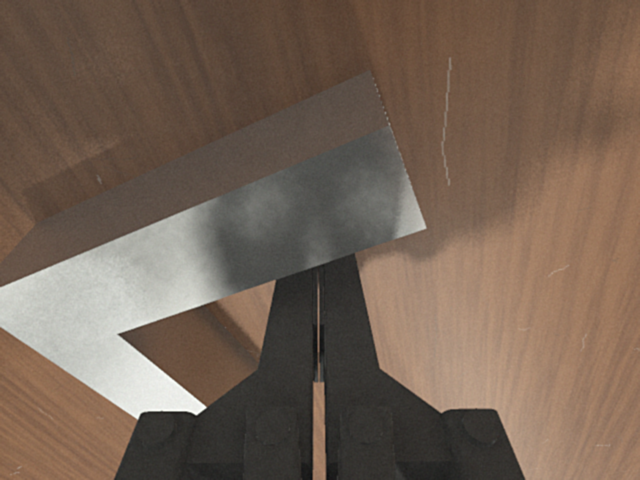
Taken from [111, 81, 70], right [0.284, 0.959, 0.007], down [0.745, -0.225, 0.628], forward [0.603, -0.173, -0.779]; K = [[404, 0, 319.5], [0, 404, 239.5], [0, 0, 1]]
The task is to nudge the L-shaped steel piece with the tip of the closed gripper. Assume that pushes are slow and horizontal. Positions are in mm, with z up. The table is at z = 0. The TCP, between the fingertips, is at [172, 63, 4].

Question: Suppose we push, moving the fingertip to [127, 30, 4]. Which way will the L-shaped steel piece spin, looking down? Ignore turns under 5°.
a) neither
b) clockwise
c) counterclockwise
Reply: c
